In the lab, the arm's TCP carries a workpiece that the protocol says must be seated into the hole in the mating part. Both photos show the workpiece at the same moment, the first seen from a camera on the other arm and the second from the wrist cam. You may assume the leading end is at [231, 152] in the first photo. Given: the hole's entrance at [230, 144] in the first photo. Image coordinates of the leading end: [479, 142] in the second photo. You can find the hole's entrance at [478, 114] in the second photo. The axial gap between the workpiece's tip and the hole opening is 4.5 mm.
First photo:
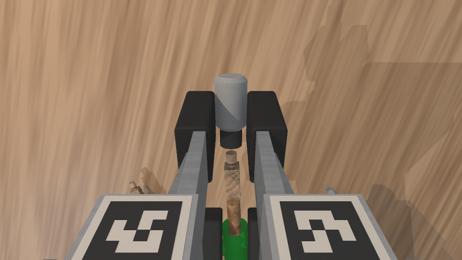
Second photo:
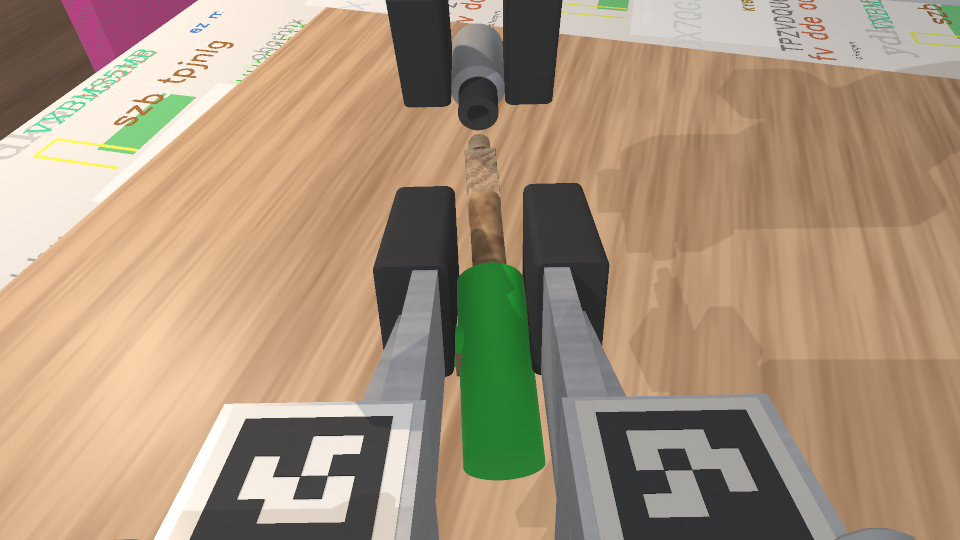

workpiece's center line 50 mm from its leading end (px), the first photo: [236, 257]
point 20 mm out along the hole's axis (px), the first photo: [230, 193]
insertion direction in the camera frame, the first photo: [0.00, -0.93, -0.37]
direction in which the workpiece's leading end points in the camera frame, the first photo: [-0.05, -0.92, -0.38]
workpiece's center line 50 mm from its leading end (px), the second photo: [497, 383]
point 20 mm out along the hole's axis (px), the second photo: [478, 188]
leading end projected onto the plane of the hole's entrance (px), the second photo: [478, 126]
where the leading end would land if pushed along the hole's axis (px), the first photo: [231, 141]

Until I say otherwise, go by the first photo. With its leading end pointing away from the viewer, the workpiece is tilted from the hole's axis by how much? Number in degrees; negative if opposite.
-1

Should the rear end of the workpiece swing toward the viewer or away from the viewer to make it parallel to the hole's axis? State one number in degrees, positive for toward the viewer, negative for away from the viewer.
1

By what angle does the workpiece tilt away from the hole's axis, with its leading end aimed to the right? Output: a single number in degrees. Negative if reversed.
-3

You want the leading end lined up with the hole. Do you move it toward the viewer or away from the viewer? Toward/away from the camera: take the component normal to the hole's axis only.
toward

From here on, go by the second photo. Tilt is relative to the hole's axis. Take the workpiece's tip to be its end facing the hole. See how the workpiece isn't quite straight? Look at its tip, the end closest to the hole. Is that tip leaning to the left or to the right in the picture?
Left

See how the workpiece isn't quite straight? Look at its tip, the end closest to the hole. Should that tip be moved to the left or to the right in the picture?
Right
